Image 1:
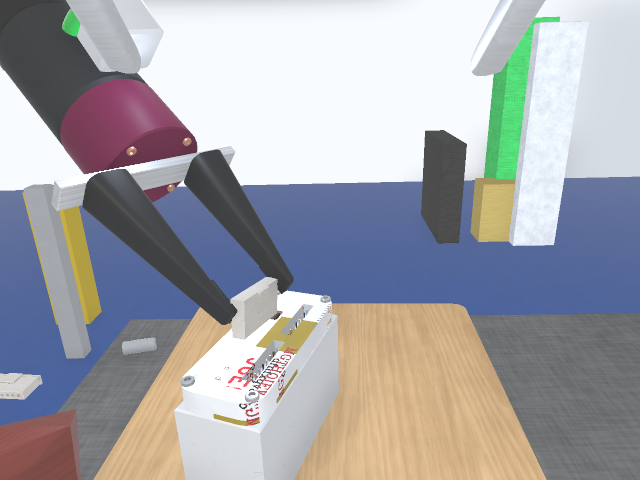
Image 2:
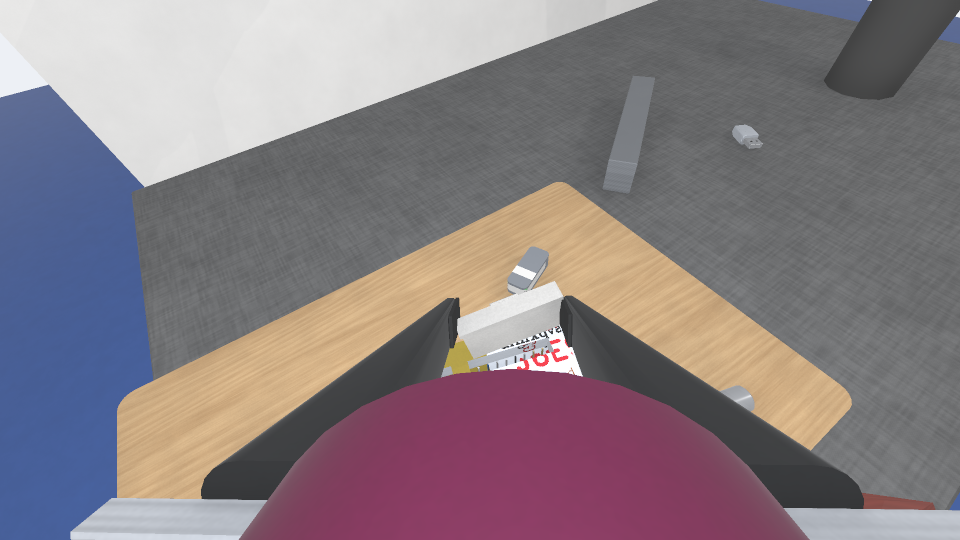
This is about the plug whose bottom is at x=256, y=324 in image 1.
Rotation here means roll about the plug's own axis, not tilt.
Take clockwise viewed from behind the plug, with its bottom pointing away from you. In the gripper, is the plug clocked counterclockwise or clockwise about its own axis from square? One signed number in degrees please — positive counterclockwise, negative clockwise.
19

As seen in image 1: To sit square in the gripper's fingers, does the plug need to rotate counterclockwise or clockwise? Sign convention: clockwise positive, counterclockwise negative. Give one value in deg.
19
